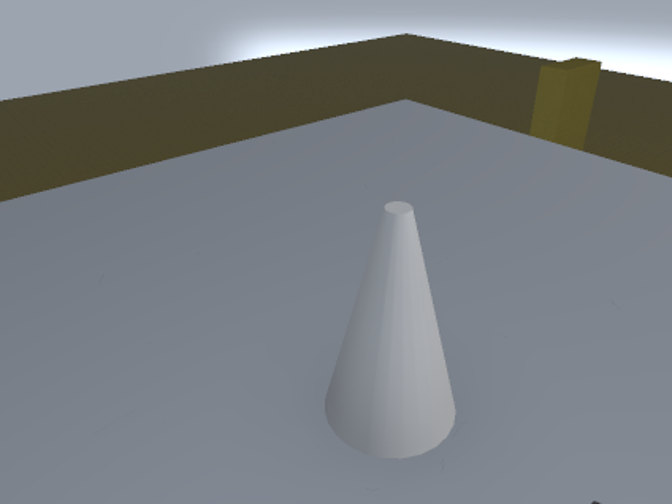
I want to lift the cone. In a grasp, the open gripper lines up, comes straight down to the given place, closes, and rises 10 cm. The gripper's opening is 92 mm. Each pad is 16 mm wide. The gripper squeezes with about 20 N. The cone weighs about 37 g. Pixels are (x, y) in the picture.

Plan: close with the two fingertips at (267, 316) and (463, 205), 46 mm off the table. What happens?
A finger catches its edge, and pushes it aside.
